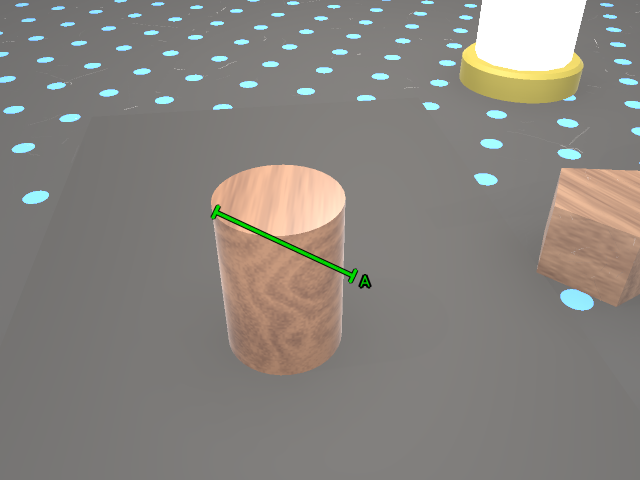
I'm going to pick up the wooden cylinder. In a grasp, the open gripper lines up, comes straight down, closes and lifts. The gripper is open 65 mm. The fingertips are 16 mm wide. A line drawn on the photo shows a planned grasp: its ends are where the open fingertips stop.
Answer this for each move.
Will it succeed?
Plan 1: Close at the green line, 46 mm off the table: Yes.
